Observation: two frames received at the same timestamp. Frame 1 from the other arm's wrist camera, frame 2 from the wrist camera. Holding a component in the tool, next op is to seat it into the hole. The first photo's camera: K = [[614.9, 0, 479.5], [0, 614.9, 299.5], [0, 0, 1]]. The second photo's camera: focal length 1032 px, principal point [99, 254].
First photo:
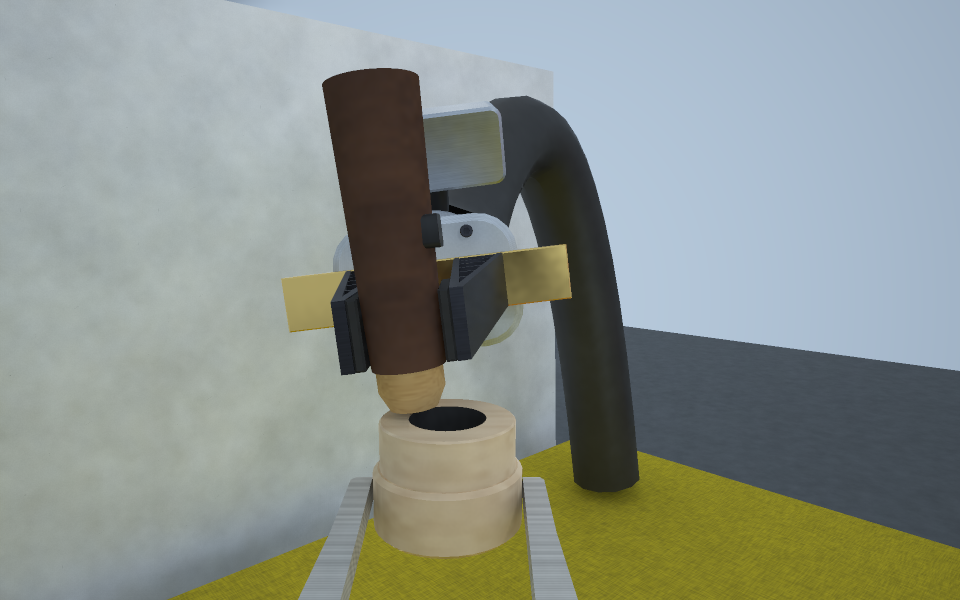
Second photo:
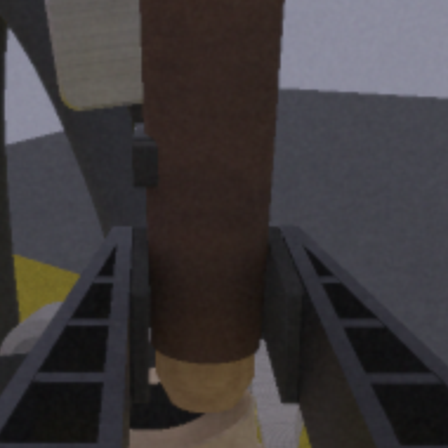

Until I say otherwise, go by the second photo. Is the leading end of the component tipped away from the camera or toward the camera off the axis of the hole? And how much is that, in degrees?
1° away
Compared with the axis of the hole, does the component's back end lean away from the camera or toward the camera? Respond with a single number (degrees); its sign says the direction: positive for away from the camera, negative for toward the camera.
-1
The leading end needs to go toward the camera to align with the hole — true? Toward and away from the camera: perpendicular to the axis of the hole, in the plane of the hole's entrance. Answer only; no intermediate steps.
no
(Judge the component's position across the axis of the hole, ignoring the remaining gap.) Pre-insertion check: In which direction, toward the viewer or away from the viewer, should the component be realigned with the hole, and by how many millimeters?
Away from the viewer, 2.8 mm
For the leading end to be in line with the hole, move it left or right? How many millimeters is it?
7.3 mm left
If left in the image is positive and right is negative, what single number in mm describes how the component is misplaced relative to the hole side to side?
-7.3 mm
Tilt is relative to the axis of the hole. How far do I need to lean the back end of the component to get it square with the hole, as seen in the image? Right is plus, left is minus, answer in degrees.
-7°
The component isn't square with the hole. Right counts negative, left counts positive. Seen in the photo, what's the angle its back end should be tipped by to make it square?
7°
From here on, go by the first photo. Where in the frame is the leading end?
[414, 406]
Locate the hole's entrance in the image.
[447, 418]
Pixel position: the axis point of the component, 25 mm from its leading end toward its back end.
[399, 295]
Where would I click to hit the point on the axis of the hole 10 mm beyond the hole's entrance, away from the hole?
[447, 373]
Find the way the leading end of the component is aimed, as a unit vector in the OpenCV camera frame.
[0.12, 0.99, 0.11]
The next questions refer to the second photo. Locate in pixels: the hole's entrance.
[158, 405]
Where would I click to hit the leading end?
[204, 396]
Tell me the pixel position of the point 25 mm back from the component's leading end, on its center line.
[207, 242]
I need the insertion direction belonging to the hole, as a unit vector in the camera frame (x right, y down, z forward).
[0.13, 0.95, 0.29]
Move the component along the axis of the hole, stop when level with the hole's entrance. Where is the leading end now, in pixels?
[205, 407]
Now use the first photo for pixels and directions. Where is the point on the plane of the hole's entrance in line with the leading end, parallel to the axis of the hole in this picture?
[414, 414]
